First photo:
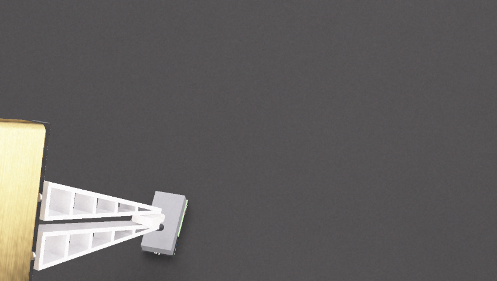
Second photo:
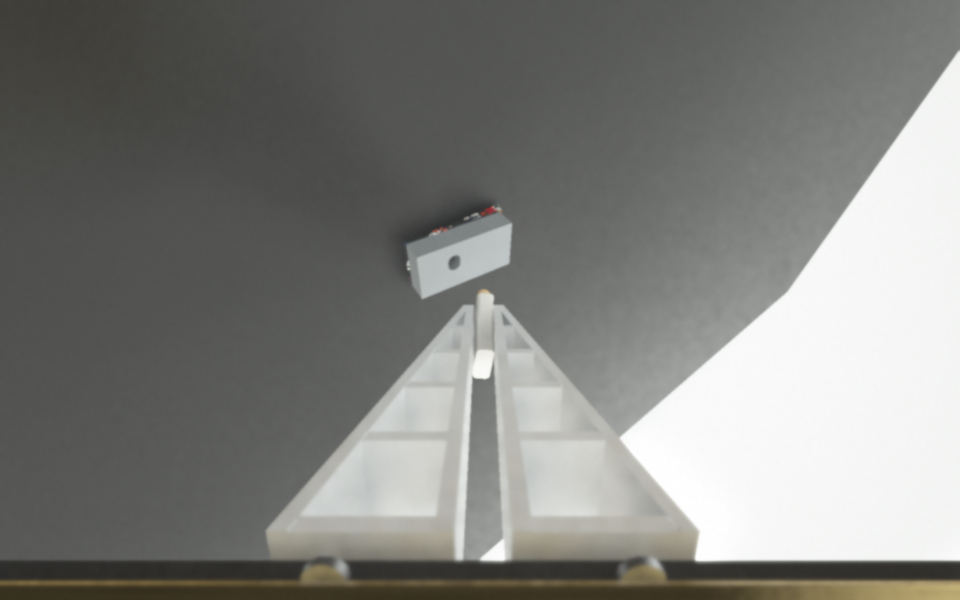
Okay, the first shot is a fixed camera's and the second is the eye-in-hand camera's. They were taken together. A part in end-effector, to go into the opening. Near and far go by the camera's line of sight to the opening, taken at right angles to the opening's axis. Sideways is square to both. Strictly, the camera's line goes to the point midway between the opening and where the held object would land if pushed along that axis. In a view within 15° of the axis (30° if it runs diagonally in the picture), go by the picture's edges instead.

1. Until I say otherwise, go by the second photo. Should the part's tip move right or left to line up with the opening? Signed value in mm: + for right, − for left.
-0.1

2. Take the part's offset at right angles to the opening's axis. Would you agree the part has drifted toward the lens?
No

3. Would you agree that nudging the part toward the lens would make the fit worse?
No

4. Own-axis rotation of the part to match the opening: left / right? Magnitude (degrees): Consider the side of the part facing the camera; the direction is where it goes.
left, 7 degrees

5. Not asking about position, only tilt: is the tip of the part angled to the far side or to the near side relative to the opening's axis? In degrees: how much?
far side, 18 degrees

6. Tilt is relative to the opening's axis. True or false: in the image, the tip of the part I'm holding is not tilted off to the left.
True

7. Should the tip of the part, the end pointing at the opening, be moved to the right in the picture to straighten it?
No

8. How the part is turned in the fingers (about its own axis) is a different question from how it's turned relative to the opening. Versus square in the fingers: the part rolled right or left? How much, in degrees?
right, 7 degrees
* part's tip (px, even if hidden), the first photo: [156, 214]
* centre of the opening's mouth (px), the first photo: [158, 227]
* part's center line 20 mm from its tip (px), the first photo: [147, 217]
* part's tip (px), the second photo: [483, 295]
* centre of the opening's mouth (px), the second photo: [454, 262]
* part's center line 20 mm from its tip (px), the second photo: [483, 335]
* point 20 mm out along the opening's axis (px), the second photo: [480, 292]
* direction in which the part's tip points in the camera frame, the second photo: [0.00, -0.69, 0.72]
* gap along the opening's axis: 20.9 mm
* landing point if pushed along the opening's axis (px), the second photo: [456, 264]
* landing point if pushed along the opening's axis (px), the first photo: [160, 226]
